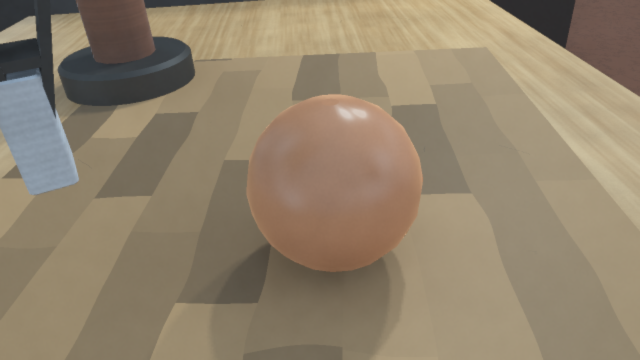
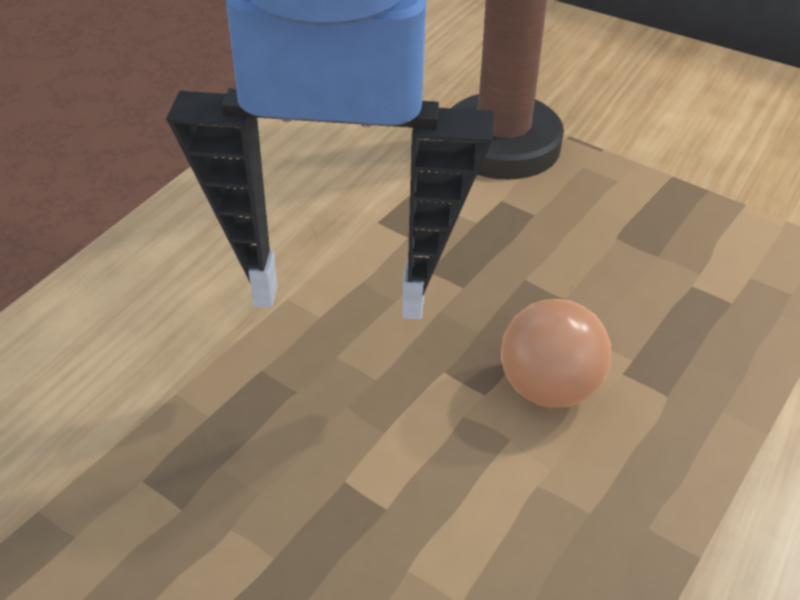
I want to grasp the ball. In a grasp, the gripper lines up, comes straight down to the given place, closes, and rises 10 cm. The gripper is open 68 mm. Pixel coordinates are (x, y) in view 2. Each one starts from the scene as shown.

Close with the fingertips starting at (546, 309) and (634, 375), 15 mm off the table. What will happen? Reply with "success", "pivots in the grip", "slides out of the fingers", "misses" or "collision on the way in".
slides out of the fingers

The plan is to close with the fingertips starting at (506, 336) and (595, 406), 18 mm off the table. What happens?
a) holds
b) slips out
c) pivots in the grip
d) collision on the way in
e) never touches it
a
